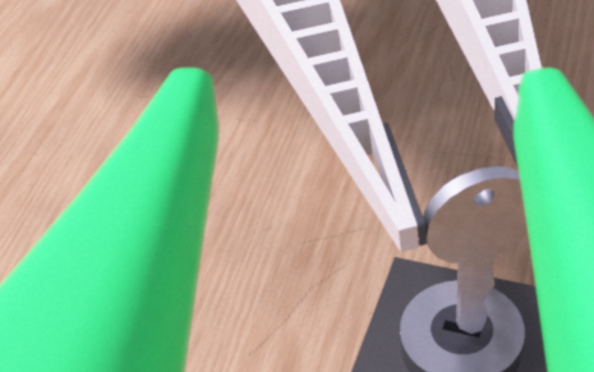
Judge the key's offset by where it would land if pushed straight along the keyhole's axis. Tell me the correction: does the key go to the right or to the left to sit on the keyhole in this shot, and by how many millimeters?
To the left, 3 millimeters
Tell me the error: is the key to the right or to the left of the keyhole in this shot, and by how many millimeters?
To the right, 3 millimeters
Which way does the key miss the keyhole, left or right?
right
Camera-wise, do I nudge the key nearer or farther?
farther
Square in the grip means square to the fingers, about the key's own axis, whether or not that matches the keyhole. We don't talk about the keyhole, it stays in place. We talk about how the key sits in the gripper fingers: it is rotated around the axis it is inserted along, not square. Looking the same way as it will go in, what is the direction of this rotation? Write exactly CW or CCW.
CCW
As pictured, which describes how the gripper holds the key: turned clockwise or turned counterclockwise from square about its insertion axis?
It's held turned counterclockwise from square.
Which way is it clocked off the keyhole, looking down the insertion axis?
Counterclockwise
